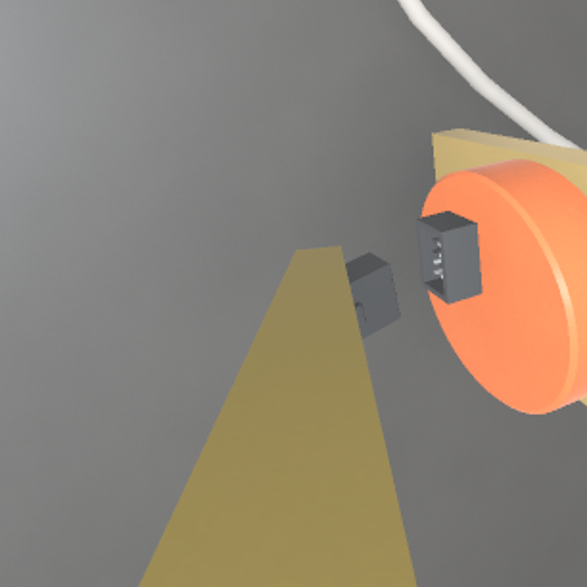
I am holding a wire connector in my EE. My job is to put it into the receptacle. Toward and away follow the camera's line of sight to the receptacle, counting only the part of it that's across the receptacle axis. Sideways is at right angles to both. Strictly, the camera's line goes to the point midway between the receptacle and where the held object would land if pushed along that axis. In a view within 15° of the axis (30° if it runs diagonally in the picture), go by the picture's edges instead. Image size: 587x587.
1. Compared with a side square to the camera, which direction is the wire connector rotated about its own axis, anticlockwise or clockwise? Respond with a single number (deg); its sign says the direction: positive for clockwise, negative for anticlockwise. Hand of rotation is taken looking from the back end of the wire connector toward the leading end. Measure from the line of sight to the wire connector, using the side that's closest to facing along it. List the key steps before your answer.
Across its leading end, its midline runs from [380, 257] to [390, 310]
Square to the camera, that would run from [371, 256] to [400, 313]
So it's rolled about 34° clockwise
=> 34
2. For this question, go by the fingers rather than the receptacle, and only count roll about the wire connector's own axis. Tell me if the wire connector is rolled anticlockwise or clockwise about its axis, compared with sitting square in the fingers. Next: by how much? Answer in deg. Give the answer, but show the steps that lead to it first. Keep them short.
Across its leading end, its midline runs from [380, 257] to [390, 310]
Square in the fingers, that would run from [380, 257] to [390, 310]
So it's rolled about 0°
=> 0 deg
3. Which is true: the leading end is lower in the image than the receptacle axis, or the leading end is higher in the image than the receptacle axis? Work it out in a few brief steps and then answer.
Leading end at [385, 284], receptacle at [431, 260]
Gap along the axis ≈ 11.7 mm
Pushed straight in, it lands at [432, 270]
Its miss has a component of 10.2 px toward the bottom of the picture
Scale that way ≈ 4.72 px/mm
Offset = 10.2 / 4.72 = 2.2 mm
=> lower
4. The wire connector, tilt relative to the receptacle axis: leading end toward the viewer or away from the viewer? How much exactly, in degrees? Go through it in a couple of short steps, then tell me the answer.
Leading end at [385, 284]
10 mm back along its center line: [346, 304]
If it were straight, that would be at [343, 296]
The difference has a component of 0.8 px toward the viewer
At about 1.5 px/mm, that's 0.8 / 1.5 = 0.5 mm
Its back end leans asin(0.5 / 10) = 3° that way, so its leading end points away from the viewer
=> 3 deg away
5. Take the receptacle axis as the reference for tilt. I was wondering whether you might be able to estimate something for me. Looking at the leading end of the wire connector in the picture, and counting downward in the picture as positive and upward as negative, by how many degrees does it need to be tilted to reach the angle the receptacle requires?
+9°
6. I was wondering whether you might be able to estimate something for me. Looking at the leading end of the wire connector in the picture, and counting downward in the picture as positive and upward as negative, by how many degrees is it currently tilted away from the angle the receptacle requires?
-9°
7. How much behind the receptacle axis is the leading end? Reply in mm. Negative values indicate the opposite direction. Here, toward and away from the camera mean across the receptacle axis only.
1.2
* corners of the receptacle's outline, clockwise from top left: [418, 225], [439, 236], [444, 296], [424, 282]
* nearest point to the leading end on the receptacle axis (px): [384, 273]
